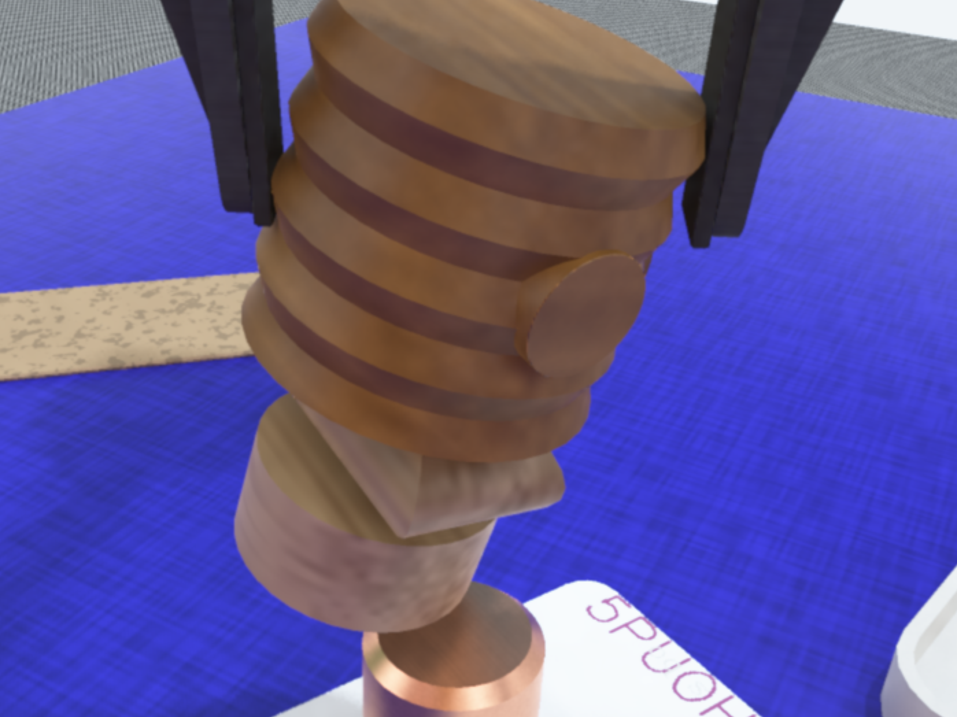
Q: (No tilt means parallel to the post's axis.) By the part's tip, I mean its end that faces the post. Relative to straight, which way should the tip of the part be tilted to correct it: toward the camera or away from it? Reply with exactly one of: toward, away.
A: toward
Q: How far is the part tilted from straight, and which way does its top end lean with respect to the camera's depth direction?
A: 2.3 degrees, top end toward the camera
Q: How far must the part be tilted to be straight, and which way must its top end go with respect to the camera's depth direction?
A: 2.3 degrees, top end away from the camera
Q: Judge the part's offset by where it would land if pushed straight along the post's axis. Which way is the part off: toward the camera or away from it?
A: Away from the camera, 8.2 mm.
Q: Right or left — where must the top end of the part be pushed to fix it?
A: It must be pushed to the left.
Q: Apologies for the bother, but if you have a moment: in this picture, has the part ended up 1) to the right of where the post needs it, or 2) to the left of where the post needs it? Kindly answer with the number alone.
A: 2
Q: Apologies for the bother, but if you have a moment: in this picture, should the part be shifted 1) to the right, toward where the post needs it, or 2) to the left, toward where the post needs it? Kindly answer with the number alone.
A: 1
